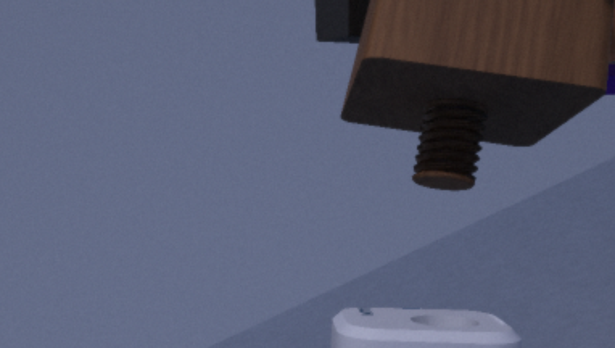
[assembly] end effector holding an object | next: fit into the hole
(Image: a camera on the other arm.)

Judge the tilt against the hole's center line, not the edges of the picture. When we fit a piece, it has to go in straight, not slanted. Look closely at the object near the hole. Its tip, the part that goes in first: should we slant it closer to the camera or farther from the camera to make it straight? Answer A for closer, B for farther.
B
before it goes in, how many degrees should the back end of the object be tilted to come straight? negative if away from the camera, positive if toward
+13.3°
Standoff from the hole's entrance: 21.5 mm
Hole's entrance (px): (444, 321)
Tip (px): (442, 183)
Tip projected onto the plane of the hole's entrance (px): (430, 318)
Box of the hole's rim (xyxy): [410, 315, 479, 327]
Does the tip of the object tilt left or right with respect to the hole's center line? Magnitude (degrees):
4.9 degrees left
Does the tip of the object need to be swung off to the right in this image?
Yes.
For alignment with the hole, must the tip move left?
No
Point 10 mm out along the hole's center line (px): (450, 258)
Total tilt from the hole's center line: 14.2 degrees
